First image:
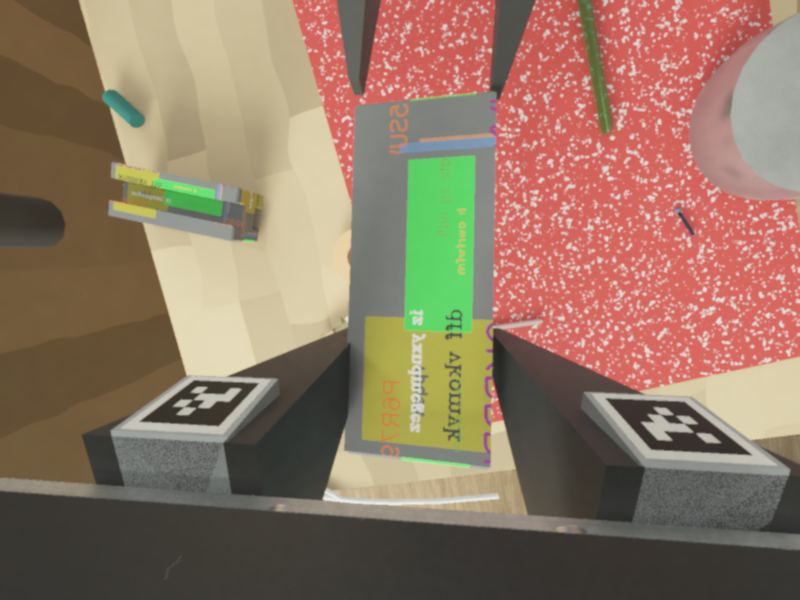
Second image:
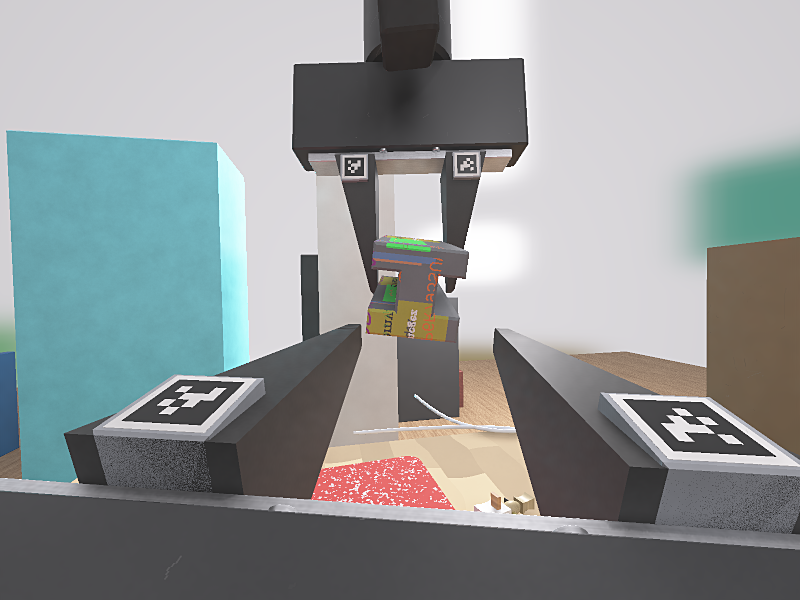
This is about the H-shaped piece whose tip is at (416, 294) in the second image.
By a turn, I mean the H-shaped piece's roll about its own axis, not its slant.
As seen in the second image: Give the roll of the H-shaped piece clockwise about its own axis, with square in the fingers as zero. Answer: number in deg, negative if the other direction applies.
+7
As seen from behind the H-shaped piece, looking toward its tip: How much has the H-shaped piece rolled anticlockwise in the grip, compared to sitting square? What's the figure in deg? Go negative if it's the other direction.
+7
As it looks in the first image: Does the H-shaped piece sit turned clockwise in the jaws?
No
